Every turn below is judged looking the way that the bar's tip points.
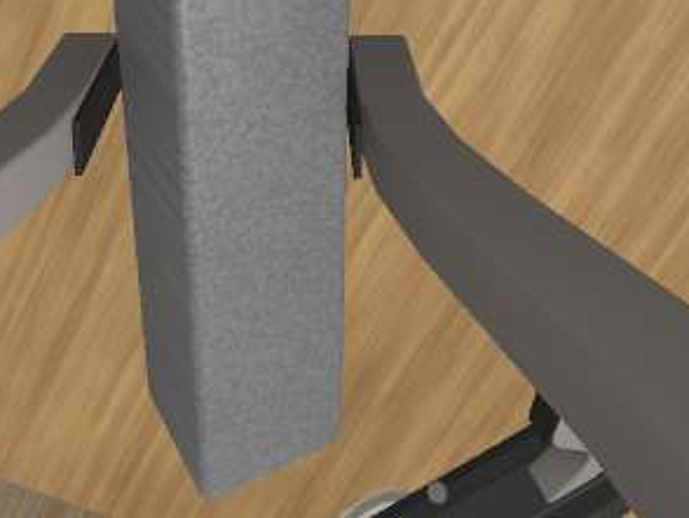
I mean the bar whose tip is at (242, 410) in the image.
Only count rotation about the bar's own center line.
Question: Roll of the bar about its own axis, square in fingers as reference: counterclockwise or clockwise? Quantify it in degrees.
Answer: counterclockwise, 29.6 degrees
